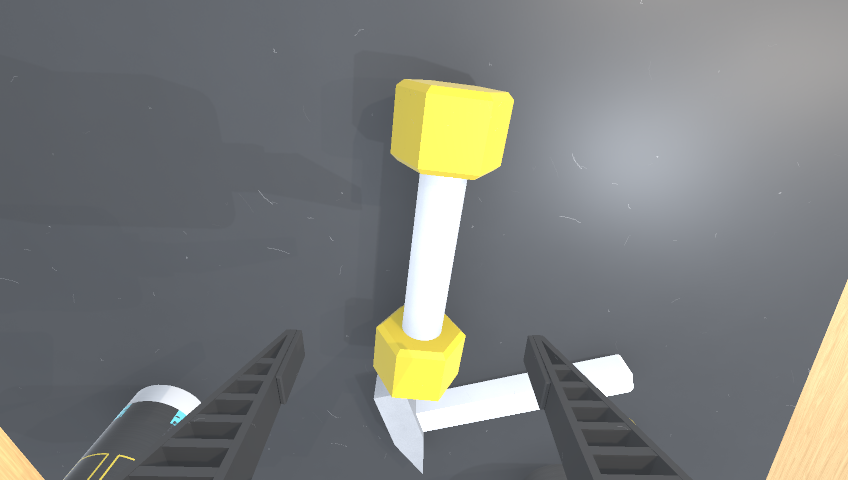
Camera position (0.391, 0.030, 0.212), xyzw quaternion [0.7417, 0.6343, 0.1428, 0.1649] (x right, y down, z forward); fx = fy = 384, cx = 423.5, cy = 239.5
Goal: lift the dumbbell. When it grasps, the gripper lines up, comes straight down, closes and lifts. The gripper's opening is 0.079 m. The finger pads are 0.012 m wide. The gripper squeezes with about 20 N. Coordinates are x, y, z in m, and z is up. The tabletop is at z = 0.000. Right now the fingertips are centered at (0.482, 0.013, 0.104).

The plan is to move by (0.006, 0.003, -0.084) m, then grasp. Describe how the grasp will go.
It's held firmly, and lifts cleanly.

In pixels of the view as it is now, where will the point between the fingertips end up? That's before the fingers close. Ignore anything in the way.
(424, 251)
